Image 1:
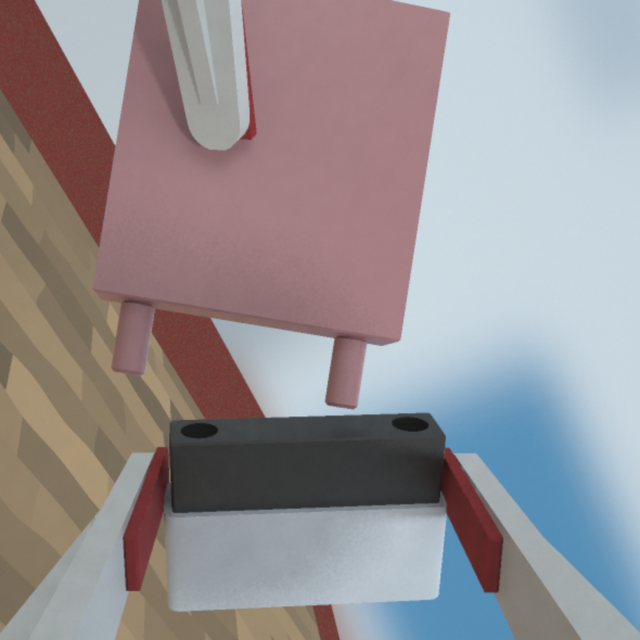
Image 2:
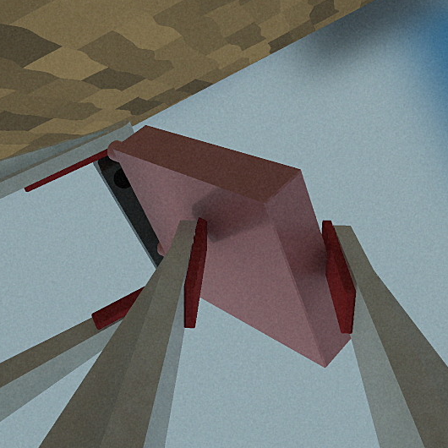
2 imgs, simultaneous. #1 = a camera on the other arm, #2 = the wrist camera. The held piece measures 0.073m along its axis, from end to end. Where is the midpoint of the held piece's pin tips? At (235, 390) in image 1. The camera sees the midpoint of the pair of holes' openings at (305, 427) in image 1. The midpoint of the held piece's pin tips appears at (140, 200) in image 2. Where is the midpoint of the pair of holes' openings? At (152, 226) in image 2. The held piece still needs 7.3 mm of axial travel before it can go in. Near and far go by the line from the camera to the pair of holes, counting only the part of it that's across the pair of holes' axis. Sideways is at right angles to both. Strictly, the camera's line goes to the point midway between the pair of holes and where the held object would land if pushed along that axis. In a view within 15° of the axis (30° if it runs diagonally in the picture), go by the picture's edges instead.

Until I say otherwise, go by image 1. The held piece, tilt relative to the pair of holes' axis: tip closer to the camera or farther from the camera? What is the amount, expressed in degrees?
Closer, 23 degrees

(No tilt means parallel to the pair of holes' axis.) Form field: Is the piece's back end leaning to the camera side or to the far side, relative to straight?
The back end leans 23° to the far side.

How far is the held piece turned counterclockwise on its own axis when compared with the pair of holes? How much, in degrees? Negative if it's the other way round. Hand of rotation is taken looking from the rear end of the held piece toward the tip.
-1

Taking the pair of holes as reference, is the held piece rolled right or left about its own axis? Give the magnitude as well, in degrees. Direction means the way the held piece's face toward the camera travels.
Left, 1 degree

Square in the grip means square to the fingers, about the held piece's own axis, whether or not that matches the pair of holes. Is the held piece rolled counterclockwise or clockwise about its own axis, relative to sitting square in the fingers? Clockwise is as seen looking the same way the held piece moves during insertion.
Counterclockwise

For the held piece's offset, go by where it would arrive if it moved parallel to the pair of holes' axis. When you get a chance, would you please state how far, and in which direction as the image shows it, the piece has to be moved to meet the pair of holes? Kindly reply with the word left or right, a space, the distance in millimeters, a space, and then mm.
right 13.0 mm

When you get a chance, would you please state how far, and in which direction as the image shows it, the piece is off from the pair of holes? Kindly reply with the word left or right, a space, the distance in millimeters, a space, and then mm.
left 13.0 mm
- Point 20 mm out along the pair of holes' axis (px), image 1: (308, 323)
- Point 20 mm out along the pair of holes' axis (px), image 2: (164, 249)
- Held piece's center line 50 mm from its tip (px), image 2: (247, 247)
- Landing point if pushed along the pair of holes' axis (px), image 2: (137, 193)
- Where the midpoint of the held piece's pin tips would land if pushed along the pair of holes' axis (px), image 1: (235, 427)
